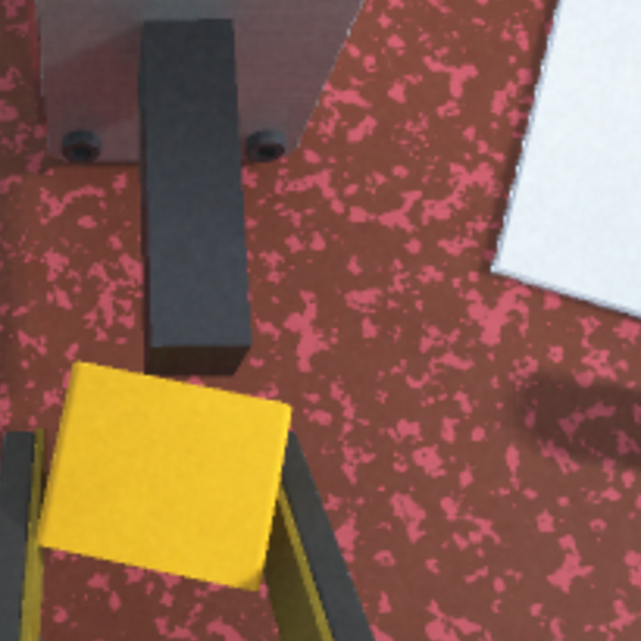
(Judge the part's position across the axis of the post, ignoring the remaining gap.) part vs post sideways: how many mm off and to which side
3 mm, left
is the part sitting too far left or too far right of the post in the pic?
too far left
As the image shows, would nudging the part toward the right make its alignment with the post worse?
No
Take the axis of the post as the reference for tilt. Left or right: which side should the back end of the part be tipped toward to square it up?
Right
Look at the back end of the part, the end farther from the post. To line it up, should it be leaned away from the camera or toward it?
Toward it
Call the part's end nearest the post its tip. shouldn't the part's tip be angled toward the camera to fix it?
no
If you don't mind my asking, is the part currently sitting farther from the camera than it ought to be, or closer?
closer
